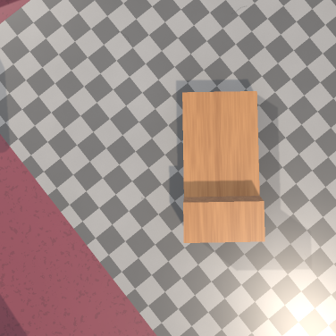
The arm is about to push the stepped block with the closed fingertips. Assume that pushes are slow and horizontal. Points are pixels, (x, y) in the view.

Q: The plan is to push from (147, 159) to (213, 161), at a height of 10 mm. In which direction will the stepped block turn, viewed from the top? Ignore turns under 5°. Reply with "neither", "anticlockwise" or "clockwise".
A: clockwise
